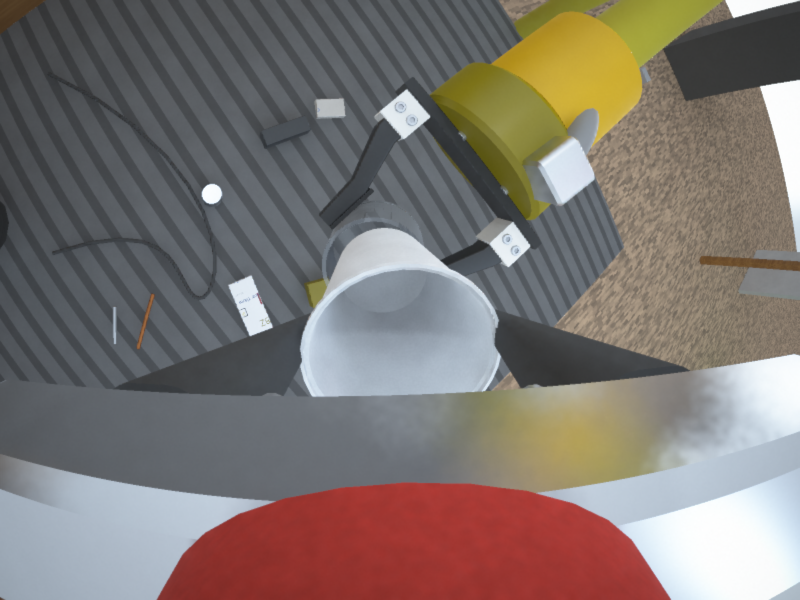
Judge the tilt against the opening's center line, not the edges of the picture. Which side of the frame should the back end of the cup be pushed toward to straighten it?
Left

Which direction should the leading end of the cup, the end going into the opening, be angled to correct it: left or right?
right

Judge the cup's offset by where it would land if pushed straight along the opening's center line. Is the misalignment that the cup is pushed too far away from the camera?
No

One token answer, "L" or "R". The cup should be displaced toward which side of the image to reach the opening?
L

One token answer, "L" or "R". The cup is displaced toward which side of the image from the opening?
R

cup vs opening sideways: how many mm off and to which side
4 mm, right
